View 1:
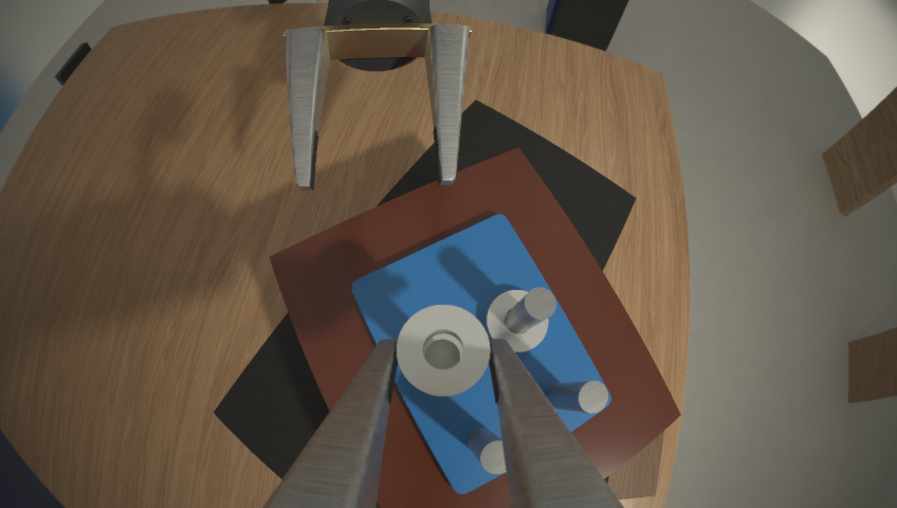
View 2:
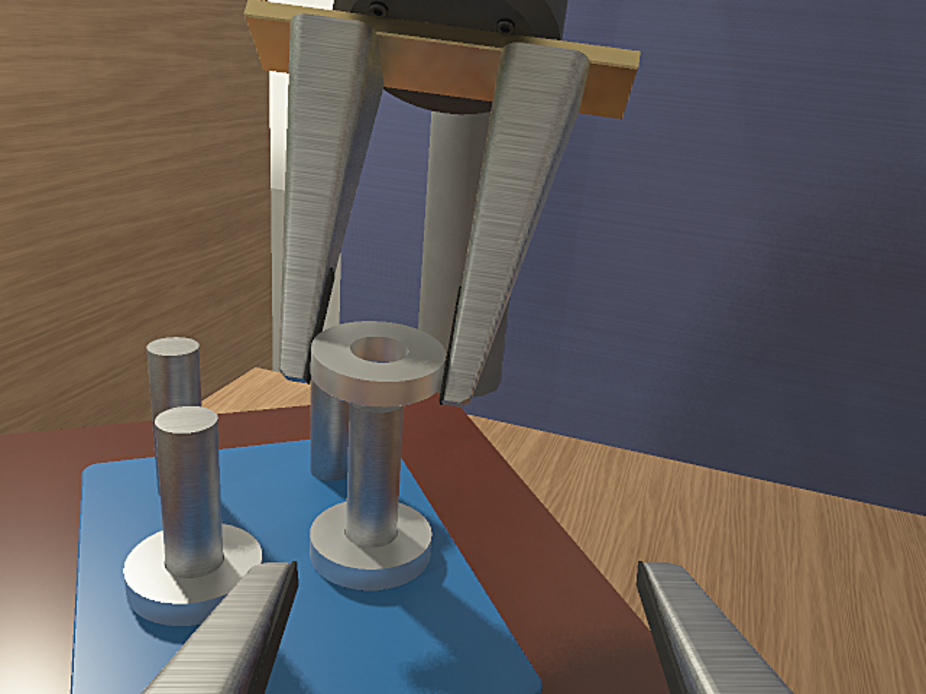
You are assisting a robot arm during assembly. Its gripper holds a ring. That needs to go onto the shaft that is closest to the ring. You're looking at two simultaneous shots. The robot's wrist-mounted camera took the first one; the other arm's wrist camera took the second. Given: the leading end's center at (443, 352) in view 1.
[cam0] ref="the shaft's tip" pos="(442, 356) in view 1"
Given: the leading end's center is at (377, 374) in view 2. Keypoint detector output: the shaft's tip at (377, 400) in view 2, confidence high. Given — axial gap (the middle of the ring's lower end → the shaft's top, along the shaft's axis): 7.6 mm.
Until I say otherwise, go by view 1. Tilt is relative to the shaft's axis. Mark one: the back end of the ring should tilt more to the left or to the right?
right
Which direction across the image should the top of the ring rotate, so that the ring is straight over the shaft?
Right
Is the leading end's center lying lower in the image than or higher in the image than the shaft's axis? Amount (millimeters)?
higher, 1.0 mm
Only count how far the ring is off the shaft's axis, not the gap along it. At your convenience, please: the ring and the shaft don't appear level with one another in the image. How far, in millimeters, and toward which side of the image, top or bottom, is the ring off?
Toward the top, 1.0 mm
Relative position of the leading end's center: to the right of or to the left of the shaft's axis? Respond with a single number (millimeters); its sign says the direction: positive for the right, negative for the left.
0.0
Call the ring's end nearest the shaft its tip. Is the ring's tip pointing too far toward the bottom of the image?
Yes
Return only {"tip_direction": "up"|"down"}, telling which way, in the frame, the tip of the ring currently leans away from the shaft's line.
{"tip_direction": "down"}
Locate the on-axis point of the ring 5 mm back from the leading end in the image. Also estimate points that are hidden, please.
(443, 350)
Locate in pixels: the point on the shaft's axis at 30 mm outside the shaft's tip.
(446, 349)
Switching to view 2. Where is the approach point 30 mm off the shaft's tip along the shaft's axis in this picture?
(382, 284)
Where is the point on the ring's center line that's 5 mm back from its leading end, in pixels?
(378, 355)
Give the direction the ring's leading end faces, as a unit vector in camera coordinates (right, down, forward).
[-0.12, 0.89, 0.44]
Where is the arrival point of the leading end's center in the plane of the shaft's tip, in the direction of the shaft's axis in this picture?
(376, 402)
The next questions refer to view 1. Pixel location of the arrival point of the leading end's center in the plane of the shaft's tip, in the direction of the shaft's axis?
(442, 354)
